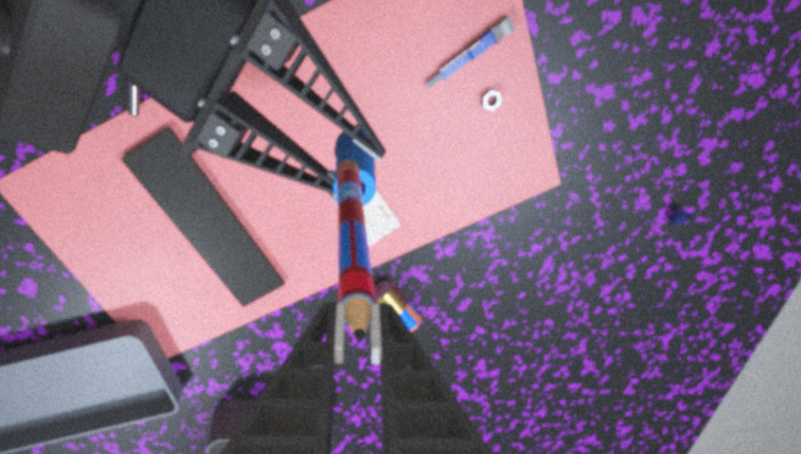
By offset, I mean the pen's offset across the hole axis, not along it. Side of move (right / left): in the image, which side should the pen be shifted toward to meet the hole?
Right
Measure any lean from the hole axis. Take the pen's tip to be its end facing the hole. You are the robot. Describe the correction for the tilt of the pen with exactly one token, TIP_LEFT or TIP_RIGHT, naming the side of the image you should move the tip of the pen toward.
TIP_RIGHT
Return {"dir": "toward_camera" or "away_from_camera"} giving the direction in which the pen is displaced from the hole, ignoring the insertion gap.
{"dir": "toward_camera"}
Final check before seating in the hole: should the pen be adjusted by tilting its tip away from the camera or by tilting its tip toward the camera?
It should be adjusted by tilting its tip 6.2° toward the camera.
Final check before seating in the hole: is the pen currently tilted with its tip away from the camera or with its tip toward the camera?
It is tilted with its tip 6.2° away from the camera.
